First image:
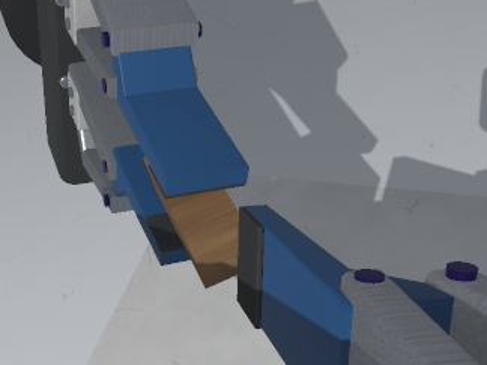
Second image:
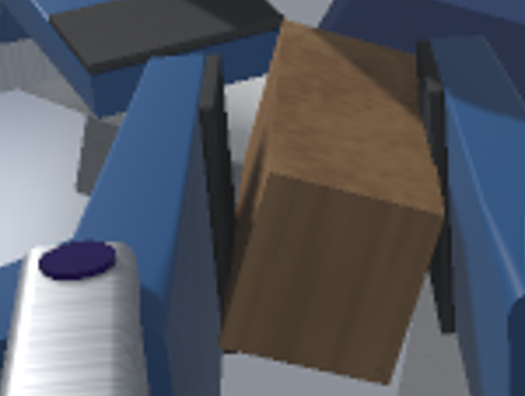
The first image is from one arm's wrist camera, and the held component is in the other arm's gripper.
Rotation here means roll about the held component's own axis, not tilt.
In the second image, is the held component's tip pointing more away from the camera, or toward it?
Away

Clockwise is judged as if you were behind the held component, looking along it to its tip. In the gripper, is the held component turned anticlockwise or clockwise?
Clockwise

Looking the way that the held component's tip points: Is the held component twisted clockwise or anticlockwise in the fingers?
Clockwise
